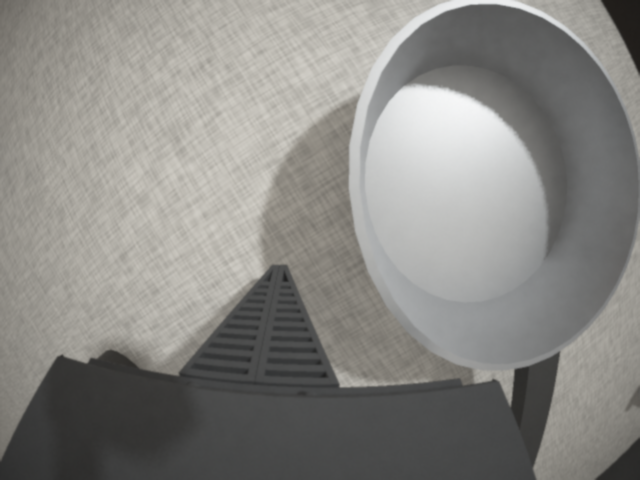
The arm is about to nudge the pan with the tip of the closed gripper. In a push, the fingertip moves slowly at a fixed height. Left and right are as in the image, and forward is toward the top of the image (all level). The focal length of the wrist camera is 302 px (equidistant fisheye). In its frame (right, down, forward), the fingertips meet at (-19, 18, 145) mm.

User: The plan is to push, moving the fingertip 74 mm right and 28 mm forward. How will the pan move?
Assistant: It slides along with almost no turn.

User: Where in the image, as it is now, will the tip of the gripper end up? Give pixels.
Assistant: (432, 220)

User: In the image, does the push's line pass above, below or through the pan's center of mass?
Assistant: Through it
